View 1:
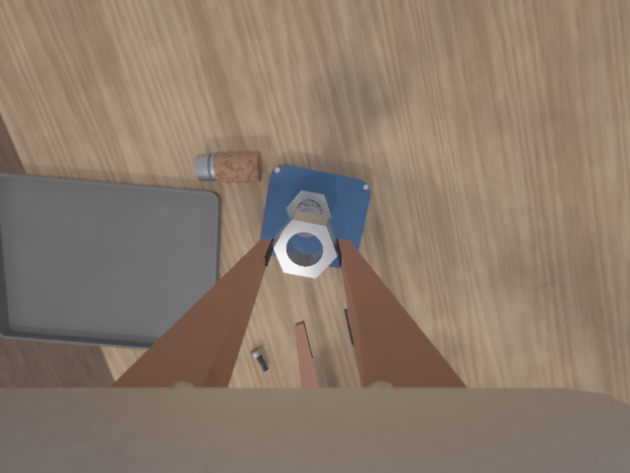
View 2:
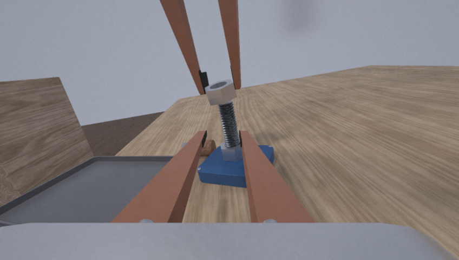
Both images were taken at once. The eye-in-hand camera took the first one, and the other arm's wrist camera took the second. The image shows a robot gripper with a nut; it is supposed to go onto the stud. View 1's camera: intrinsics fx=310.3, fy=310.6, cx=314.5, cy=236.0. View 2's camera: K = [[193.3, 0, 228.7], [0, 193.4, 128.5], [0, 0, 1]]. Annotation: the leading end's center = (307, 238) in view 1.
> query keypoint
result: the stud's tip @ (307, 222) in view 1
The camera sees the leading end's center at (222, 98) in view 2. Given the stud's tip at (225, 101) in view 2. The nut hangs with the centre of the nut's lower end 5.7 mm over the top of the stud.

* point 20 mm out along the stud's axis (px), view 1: (306, 226)
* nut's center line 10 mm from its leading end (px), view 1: (305, 245)
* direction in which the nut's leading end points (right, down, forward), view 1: [0.08, -0.35, 0.93]
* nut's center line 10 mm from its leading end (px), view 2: (220, 90)
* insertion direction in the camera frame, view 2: [0.16, 0.93, 0.32]
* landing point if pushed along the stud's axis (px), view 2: (223, 103)
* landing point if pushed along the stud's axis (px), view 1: (307, 237)

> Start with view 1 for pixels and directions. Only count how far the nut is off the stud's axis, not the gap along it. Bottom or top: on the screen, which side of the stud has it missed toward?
bottom

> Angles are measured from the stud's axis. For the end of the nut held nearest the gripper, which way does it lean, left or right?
left

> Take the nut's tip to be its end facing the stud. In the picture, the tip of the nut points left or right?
right

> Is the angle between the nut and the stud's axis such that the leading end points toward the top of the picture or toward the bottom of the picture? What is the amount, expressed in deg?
10.6° up

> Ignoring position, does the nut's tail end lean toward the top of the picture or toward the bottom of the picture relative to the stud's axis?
down

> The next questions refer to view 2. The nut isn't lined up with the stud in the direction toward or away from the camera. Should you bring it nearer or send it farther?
Farther
